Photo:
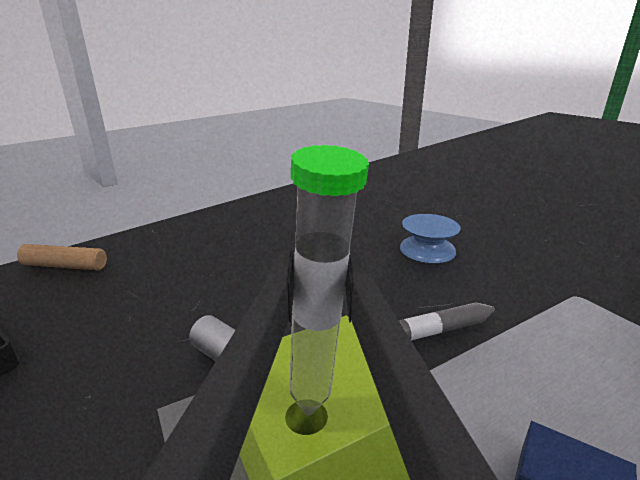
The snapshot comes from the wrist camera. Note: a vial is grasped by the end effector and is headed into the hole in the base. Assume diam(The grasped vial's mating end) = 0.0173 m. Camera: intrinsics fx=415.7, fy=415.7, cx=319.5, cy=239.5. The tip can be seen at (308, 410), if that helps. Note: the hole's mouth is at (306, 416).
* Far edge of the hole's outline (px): (306, 399)
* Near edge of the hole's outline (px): (306, 435)
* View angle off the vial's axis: 34 degrees
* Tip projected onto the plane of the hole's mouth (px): (308, 416)
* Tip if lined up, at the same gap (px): (306, 410)
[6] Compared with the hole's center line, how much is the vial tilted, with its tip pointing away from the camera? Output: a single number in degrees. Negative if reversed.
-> +6
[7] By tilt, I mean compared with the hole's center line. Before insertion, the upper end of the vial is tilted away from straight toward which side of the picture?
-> Right
